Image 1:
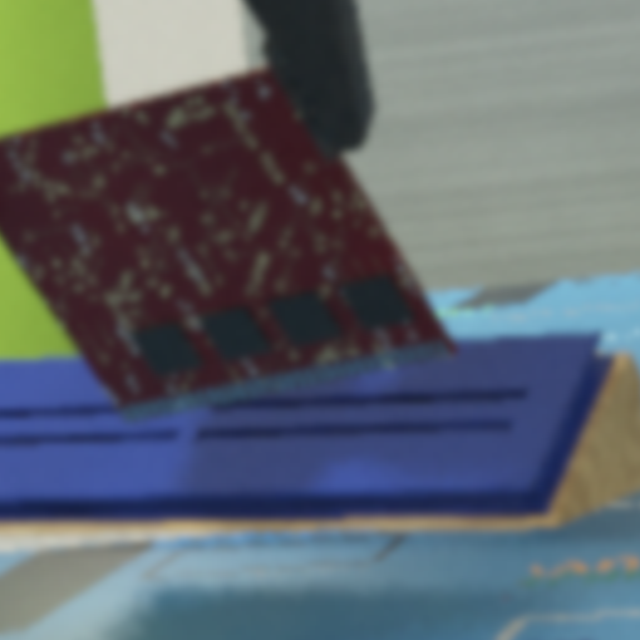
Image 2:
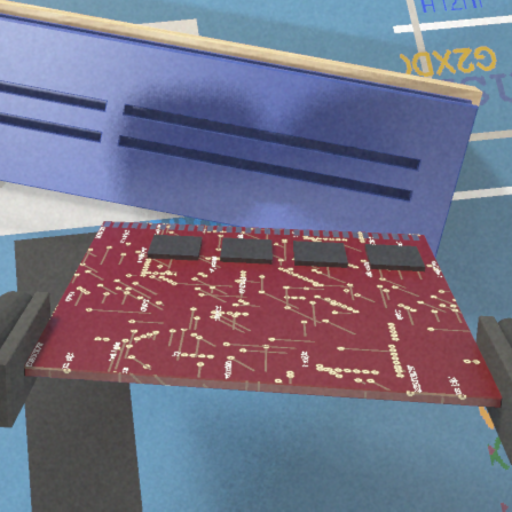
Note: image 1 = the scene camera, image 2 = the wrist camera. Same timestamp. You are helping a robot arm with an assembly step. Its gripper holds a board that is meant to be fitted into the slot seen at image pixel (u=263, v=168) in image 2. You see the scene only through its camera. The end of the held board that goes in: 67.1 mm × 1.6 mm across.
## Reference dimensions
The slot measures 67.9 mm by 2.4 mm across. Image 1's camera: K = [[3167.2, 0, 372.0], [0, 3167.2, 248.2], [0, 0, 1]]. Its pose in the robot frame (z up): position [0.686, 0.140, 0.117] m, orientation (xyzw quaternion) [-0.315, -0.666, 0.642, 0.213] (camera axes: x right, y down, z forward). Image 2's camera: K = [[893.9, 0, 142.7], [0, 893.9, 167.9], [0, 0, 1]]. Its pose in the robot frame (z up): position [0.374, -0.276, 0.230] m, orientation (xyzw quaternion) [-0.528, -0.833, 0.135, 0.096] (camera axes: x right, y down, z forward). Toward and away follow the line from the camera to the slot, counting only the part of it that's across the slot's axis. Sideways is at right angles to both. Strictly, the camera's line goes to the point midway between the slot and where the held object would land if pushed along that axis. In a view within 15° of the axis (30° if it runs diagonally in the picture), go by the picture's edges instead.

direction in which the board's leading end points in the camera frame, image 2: [0.14, -0.27, 0.95]
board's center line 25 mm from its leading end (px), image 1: (223, 286)
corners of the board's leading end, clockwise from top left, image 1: (135, 417), (453, 350), (451, 356), (132, 423)
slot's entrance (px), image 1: (349, 429)
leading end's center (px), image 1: (289, 387)
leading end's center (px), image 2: (260, 230)
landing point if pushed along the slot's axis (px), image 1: (334, 462)
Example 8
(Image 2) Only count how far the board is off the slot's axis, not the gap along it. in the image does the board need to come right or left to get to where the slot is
right
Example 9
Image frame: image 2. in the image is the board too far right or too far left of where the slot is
too far left
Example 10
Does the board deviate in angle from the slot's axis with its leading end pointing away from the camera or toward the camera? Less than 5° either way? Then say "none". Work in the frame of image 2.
none
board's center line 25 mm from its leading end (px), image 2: (258, 276)
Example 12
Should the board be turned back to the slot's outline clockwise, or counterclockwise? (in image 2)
clockwise
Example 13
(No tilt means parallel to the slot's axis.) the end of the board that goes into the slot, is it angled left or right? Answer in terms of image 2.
right
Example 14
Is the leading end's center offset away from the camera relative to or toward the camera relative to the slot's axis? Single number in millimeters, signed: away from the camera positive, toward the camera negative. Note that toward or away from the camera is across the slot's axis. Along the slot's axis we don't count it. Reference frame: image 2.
+8.1
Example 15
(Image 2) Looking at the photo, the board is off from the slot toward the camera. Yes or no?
No
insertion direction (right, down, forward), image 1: [0.40, 0.72, 0.56]
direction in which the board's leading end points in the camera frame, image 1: [0.44, 0.72, 0.54]
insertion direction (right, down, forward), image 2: [0.10, -0.27, 0.96]
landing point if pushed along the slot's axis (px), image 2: (257, 202)
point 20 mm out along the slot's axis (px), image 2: (266, 194)
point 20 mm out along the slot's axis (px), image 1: (303, 350)
